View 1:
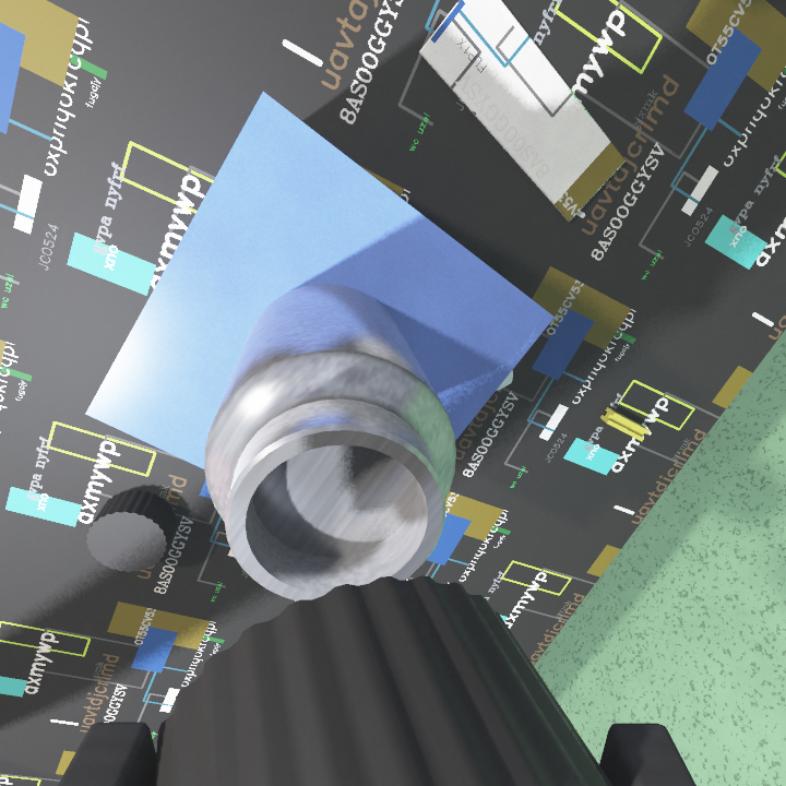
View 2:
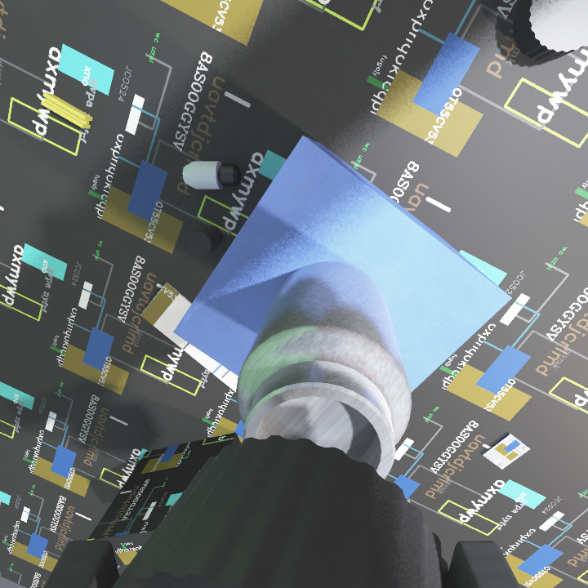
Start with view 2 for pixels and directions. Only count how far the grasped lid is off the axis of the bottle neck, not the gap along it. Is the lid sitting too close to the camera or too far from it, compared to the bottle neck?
Too close
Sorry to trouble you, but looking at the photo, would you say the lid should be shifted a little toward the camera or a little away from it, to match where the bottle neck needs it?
away
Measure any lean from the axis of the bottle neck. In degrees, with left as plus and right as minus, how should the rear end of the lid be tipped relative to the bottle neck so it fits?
-11°
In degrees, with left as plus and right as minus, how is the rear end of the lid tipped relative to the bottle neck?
+11°
